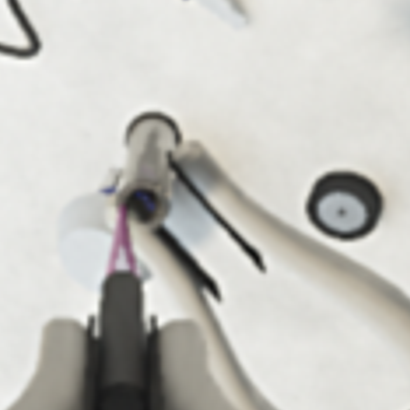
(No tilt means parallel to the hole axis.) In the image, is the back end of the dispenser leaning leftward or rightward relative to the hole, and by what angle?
Rightward, 3°
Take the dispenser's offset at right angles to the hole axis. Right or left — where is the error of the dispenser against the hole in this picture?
Left
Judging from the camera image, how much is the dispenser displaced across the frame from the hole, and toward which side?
4.3 mm toward the left
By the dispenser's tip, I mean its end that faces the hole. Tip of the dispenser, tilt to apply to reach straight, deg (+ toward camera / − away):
3°
